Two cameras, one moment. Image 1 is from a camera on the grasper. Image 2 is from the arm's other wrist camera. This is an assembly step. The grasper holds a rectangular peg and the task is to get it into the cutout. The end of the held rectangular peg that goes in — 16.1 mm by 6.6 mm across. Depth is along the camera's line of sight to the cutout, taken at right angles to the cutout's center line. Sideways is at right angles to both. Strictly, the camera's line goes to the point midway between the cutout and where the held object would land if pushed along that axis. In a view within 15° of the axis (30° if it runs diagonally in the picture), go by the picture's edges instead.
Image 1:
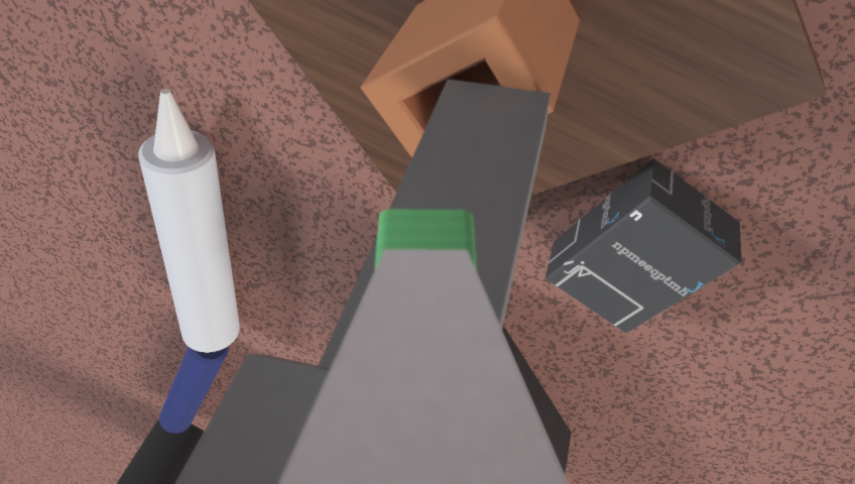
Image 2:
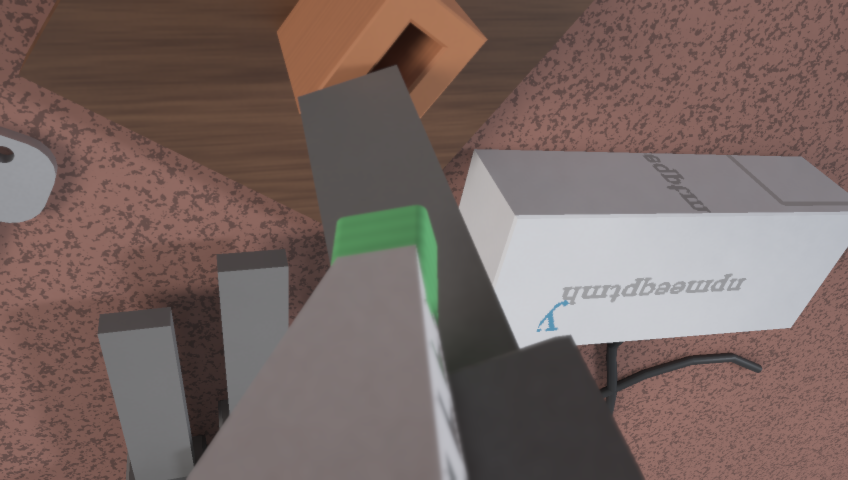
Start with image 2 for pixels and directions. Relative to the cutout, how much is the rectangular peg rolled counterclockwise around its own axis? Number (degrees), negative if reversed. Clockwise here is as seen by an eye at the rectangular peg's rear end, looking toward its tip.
-35
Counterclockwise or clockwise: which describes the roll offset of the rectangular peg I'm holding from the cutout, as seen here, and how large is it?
Clockwise, 35°.
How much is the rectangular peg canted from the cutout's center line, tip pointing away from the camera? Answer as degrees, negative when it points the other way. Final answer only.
-1
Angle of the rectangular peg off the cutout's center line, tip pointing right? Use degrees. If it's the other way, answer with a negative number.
3
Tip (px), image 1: (496, 104)
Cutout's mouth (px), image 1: (452, 100)
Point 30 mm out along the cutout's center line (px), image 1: (394, 219)
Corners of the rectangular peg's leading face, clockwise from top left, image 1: (447, 79), (550, 93), (545, 129), (446, 115)
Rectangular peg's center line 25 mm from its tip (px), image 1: (465, 201)
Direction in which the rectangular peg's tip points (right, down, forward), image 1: [0.24, -0.65, 0.72]
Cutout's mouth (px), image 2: (394, 77)
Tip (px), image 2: (353, 98)
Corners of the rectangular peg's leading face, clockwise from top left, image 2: (297, 97), (396, 64), (406, 100), (311, 131)
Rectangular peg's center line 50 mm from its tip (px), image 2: (427, 337)
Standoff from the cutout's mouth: 0.6 mm
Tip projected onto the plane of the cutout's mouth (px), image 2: (352, 96)
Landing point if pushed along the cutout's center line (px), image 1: (497, 102)
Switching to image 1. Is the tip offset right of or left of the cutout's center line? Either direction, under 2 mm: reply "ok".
Right
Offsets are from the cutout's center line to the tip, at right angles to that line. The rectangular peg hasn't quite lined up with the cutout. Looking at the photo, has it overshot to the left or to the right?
It has overshot to the right.
